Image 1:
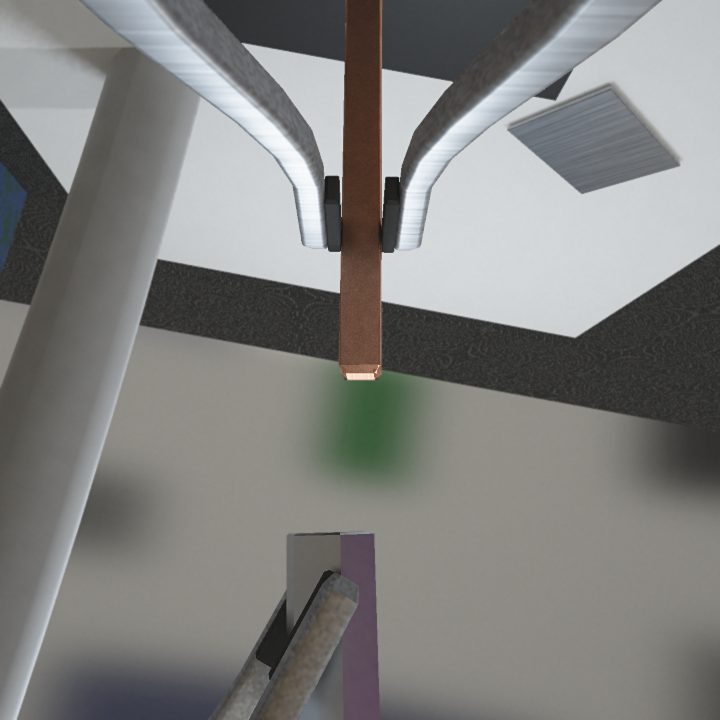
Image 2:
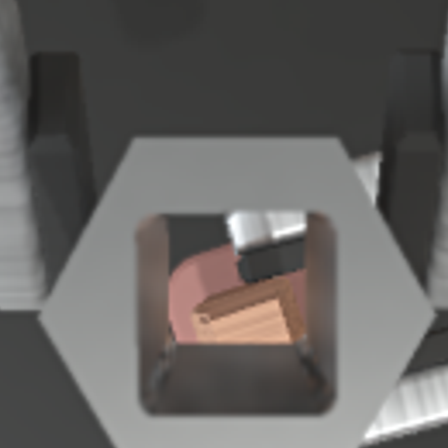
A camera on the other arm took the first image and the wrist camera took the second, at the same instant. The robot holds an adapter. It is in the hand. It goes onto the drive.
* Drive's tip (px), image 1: (360, 376)
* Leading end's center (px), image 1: (329, 532)
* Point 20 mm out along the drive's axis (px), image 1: (359, 509)
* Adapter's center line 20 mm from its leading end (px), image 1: (331, 682)
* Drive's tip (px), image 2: (254, 343)
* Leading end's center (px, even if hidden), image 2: (236, 273)
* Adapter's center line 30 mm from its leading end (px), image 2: (236, 305)
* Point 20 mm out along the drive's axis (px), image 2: (258, 355)
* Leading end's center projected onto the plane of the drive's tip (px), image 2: (236, 273)
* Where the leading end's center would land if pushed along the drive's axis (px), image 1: (332, 376)
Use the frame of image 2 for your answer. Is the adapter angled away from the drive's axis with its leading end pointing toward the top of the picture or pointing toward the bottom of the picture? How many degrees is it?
Up, 2 degrees
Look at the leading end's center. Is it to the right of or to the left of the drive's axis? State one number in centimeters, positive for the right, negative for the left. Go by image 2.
-0.1
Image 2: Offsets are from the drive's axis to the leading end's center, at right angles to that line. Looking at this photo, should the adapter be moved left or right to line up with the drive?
It should be moved right.
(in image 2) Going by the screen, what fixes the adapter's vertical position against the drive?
Bring it lower
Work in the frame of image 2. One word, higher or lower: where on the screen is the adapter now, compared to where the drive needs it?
higher
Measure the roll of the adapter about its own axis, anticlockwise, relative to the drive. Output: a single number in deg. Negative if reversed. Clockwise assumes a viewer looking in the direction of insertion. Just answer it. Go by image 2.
-18
